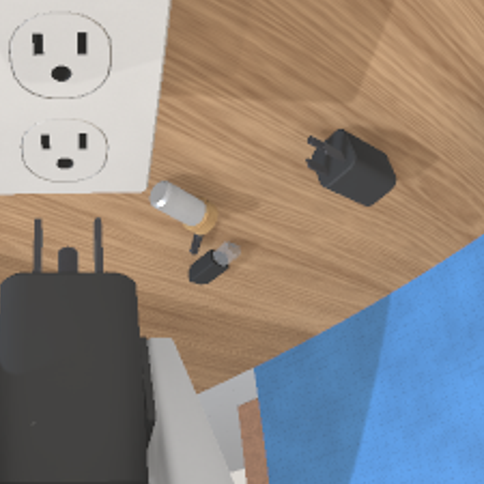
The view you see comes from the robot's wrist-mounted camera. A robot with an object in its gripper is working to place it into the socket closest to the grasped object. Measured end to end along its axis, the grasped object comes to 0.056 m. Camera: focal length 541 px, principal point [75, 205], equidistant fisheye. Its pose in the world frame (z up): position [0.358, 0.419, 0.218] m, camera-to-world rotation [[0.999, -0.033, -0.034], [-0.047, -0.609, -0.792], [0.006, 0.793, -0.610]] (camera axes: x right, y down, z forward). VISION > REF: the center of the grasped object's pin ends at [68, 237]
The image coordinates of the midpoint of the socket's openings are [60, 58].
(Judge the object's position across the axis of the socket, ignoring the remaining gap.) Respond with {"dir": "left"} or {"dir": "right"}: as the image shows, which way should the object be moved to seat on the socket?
{"dir": "left"}
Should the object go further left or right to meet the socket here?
left
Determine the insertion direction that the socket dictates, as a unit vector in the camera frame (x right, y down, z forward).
[-0.01, -0.79, 0.61]
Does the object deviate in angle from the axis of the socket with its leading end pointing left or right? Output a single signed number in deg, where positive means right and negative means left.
0
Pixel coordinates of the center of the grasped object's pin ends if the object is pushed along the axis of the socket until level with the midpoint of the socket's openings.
[68, 72]
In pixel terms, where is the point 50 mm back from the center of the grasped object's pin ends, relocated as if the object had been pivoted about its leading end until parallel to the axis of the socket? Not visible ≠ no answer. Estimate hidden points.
[67, 461]
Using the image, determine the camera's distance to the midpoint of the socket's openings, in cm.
16.0 cm
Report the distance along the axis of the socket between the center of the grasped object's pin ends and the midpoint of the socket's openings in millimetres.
59.3 mm
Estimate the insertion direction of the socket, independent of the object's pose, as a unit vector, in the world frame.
[0.00, 0.00, -1.00]
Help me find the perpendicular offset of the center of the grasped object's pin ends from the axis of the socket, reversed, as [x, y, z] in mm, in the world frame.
[-2.0, 5.3, 0.0]
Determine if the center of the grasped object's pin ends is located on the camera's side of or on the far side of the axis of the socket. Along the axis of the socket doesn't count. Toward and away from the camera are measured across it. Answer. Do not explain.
Far side
